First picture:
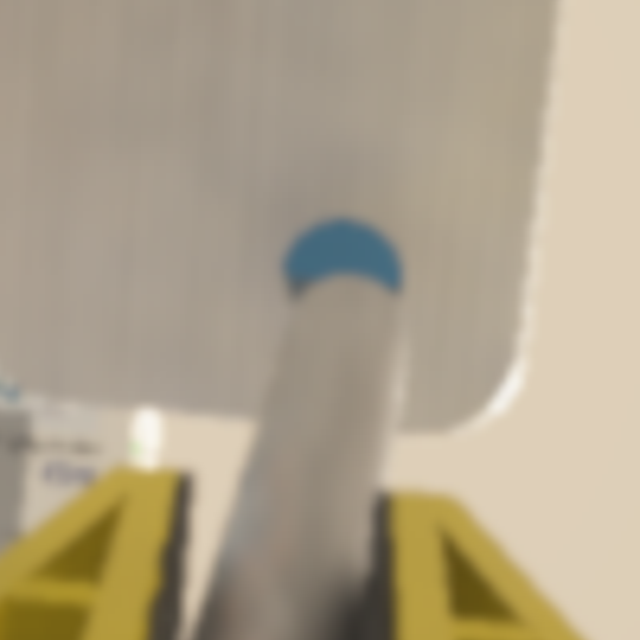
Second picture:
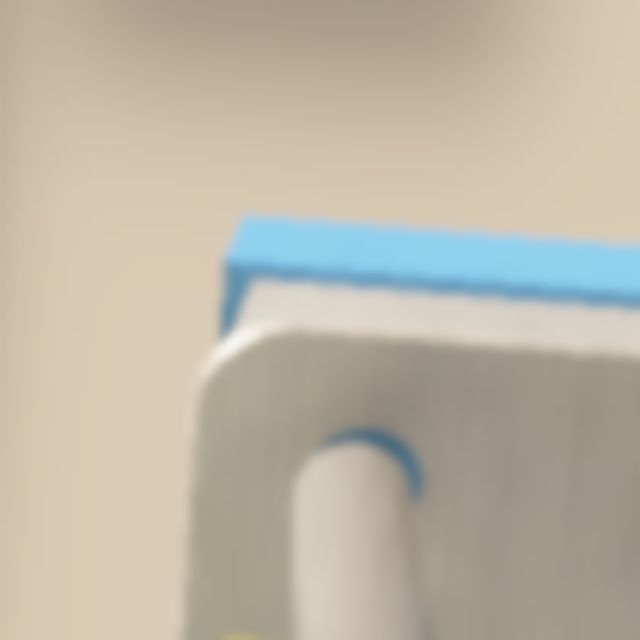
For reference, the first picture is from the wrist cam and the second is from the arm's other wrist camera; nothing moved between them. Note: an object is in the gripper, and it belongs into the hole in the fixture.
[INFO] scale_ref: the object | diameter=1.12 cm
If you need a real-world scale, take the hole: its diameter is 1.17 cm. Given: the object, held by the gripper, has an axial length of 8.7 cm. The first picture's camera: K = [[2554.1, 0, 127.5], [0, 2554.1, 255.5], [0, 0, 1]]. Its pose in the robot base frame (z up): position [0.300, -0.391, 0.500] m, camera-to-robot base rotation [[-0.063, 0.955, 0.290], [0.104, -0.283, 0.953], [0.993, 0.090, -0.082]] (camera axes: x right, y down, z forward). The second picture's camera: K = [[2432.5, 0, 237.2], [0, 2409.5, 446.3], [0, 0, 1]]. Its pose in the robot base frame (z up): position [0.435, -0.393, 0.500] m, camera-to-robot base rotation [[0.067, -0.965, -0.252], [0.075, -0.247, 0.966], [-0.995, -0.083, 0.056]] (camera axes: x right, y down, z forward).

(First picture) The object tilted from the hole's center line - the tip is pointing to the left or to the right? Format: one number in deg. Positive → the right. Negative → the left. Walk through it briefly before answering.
Tip at (348, 334)
50 mm back along its center line: (299, 546)
If it were straight, that would be at (332, 553)
The difference has a component of 34.2 px to the left
At about 14.0 px/mm, that's 34.2 / 14.0 = 2.4 mm
Its back end leans asin(2.4 / 50) = 3° that way, so its tip points to the right
Final answer: 3
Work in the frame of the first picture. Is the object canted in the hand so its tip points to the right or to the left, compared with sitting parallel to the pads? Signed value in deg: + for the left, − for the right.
-4
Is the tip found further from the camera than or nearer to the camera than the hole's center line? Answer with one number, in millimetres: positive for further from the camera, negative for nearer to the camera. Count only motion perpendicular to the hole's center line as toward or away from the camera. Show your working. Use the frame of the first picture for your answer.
The first picture: tip at (348, 334), hole at (342, 277)
The second picture: tip at (353, 500), hole at (365, 484)
Let g be the gap along the axis, d the offset away from the first picture's camera, and s the offset to the right in the first picture
s ≈ 1.0 mm
In the first picture it looks 5.1 mm out along the axis: 0.29 g + 0.96 d - 0.01 s = 5.1
In the second picture it looks 1.7 mm out along the axis: 0.26 g - 0.96 d + 0.02 s = 1.7
Solving: g = 12.3 mm, d = 1.6 mm
Final answer: 1.6
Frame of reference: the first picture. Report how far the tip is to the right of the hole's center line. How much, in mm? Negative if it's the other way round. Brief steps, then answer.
Tip at (348, 334), hole at (342, 277)
Gap along the axis ≈ 12.2 mm
Pushed straight in, it lands at (351, 294)
Its miss has a component of 10.4 px to the right
Scale that way ≈ 10.59 px/mm
Offset = 10.4 / 10.59 = 1.0 mm
Final answer: 1.0
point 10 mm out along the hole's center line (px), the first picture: (339, 309)
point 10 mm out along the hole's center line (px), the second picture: (362, 511)
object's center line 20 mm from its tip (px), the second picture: (357, 563)
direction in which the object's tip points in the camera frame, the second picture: [0.03, -0.25, 0.97]
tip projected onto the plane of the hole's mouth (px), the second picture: (356, 467)
